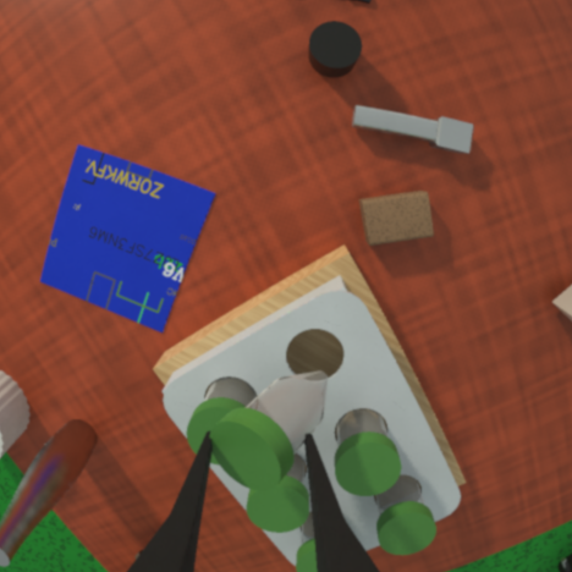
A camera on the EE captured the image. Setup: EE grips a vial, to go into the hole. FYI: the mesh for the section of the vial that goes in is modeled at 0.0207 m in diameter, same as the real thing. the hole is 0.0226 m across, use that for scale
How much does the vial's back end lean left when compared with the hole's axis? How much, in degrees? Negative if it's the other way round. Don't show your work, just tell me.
29
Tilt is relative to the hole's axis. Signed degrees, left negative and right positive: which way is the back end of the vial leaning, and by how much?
-29°
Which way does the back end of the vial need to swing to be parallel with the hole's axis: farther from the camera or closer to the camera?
Closer
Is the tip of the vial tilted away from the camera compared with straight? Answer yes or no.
no
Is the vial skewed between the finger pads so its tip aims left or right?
Right
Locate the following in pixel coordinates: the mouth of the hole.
(315, 356)
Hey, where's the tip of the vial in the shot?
(321, 377)
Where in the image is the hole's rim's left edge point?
(285, 358)
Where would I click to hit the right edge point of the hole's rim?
(344, 354)
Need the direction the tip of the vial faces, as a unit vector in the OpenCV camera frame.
[0.55, -0.49, 0.68]
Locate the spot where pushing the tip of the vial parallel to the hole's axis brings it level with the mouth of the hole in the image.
(320, 360)
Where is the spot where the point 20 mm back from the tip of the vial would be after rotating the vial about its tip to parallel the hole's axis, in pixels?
(323, 404)
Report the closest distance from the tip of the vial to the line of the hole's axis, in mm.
2.7
